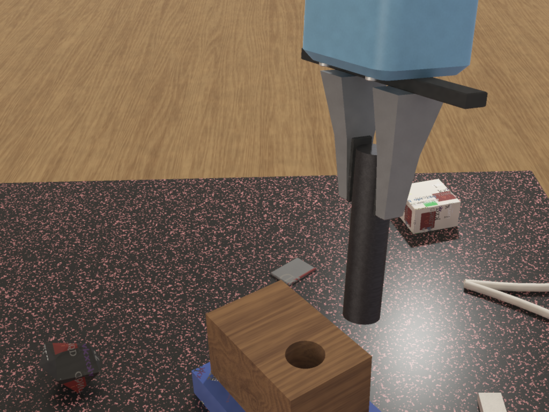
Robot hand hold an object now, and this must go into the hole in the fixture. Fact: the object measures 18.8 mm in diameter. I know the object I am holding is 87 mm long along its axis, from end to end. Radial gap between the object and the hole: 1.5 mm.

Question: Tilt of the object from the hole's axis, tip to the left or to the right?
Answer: left
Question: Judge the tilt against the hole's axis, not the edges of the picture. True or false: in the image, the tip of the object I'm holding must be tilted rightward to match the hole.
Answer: True
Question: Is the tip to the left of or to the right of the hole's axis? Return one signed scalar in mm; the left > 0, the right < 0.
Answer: -28.7
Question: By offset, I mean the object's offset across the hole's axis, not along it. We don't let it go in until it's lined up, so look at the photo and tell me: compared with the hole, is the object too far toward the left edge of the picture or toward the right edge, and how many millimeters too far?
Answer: Toward the right edge, 28.7 mm
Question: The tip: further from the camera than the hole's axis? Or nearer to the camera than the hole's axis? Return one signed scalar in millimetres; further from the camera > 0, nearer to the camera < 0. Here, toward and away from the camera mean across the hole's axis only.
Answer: -9.0
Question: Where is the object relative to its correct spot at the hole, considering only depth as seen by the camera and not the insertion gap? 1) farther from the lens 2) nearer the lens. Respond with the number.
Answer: 2
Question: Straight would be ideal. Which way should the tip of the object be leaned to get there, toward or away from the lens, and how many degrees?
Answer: Away from the lens, 11.3°
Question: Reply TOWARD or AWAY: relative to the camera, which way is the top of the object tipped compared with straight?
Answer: AWAY
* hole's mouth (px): (305, 354)
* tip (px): (361, 315)
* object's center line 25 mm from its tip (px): (365, 270)
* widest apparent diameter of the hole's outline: 40 px
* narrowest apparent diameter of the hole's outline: 28 px
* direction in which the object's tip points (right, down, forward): [-0.04, 0.94, 0.35]
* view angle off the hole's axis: 47.0°
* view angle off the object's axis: 61.5°
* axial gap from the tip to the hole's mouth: 36.1 mm
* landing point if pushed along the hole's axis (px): (358, 368)
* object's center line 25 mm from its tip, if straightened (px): (363, 275)
